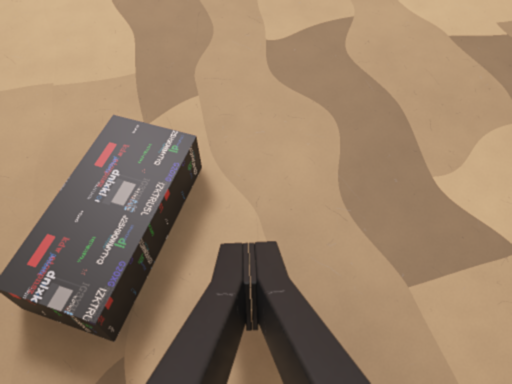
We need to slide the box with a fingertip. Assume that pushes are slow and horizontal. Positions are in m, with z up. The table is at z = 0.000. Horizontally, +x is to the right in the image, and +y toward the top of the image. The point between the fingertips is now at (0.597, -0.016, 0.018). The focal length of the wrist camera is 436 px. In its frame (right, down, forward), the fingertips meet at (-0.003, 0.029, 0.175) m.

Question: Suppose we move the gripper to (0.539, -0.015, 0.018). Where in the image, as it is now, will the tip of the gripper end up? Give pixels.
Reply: (104, 262)

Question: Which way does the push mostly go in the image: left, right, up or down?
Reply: left

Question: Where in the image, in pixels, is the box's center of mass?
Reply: (113, 217)

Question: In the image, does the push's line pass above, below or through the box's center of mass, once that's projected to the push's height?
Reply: Below it

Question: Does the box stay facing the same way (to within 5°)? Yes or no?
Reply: No

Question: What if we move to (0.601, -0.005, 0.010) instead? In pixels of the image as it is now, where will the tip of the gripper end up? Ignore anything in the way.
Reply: (259, 249)

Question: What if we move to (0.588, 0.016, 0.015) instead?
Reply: (229, 201)

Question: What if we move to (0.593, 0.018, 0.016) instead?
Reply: (241, 197)

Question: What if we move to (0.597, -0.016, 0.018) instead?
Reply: (250, 263)
